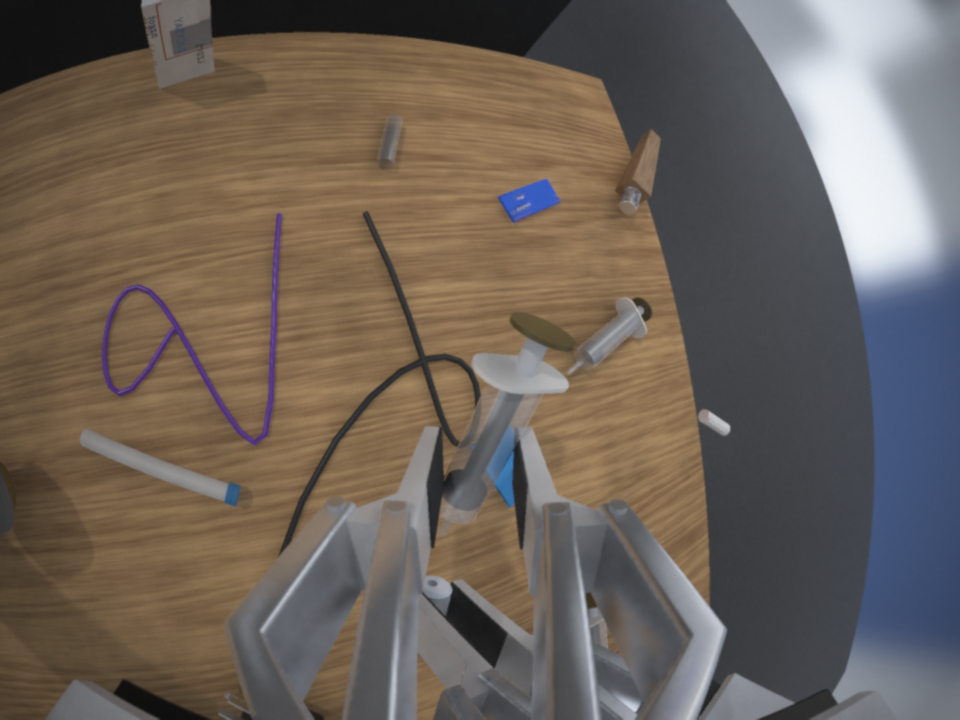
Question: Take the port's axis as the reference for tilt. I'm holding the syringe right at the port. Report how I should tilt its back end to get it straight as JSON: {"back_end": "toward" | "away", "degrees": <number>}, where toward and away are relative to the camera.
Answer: {"back_end": "away", "degrees": 17}
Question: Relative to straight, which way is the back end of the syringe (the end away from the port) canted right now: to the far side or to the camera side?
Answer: Camera side
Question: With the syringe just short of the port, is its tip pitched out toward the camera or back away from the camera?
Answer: Back away from the camera
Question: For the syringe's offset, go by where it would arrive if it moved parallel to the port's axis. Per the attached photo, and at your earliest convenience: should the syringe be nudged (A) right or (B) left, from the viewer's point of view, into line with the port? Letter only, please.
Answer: A
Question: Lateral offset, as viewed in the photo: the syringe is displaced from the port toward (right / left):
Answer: Left
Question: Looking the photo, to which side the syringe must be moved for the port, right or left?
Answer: Right
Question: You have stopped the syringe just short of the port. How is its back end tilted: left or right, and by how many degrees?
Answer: Right, 10°
